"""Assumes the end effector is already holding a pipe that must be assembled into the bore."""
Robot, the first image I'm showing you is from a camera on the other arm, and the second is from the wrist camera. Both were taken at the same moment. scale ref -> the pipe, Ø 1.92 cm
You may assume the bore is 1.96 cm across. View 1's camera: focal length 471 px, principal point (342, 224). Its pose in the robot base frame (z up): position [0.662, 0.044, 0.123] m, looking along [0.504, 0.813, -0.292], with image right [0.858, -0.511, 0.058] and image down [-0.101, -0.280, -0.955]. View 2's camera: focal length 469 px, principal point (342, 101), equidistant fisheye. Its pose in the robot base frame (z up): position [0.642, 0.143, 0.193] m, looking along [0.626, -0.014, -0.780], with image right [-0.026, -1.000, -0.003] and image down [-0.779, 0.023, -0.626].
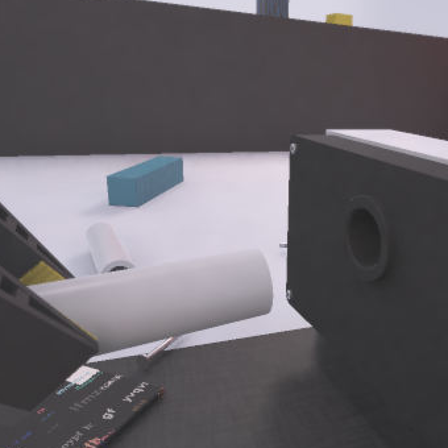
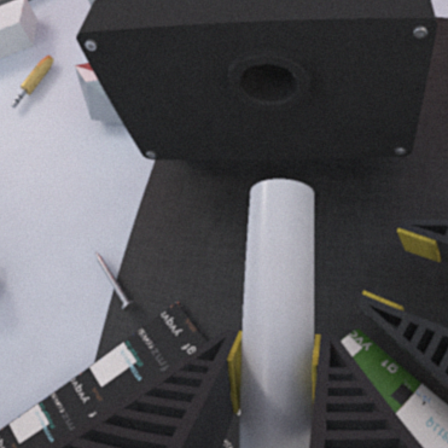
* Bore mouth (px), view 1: (362, 239)
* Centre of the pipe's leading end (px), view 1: (260, 280)
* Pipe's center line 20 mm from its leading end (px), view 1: (188, 295)
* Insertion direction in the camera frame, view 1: [0.86, -0.10, 0.50]
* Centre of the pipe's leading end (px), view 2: (282, 193)
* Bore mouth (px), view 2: (268, 85)
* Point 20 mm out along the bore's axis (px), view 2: (264, 133)
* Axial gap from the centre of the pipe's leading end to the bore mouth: 0.0383 m
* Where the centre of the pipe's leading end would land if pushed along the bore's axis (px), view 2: (287, 96)
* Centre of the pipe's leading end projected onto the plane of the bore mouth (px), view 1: (371, 261)
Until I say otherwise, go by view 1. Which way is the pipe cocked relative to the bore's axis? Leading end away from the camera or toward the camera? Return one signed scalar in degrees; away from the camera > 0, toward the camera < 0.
-1
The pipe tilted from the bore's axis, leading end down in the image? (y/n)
No
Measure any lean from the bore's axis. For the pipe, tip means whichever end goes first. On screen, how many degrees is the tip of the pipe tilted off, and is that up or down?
2°, up
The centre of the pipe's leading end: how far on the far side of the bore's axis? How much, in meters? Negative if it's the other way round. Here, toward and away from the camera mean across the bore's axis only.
-0.0031
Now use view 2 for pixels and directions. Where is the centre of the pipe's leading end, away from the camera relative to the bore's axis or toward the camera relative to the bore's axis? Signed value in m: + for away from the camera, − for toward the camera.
0.0048
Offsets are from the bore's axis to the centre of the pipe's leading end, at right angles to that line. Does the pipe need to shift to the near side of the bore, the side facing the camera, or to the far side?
near
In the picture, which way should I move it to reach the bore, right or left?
left
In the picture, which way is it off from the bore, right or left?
right
